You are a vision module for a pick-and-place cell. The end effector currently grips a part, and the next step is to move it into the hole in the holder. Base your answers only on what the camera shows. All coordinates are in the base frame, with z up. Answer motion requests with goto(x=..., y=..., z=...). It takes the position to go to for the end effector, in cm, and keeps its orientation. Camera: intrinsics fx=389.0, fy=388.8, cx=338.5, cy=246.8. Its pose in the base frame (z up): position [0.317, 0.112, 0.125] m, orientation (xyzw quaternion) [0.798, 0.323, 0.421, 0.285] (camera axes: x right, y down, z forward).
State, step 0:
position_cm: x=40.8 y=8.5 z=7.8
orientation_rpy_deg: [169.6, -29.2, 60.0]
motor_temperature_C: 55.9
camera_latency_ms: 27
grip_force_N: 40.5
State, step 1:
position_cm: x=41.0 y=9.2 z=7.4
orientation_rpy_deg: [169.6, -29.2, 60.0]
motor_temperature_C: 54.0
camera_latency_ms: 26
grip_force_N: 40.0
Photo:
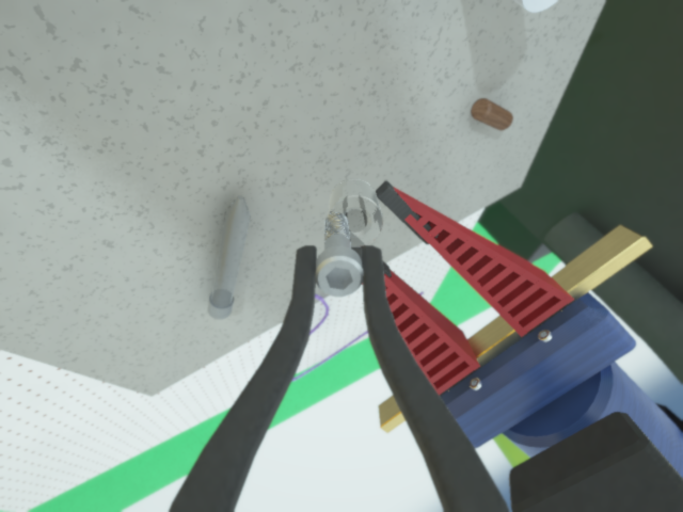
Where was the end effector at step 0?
x=40.8 y=8.5 z=7.8
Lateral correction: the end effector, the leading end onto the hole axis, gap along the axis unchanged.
goto(x=41.3, y=9.7, z=7.7)
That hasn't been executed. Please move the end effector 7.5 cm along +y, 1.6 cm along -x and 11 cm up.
goto(x=39.4, y=16.7, z=18.4)
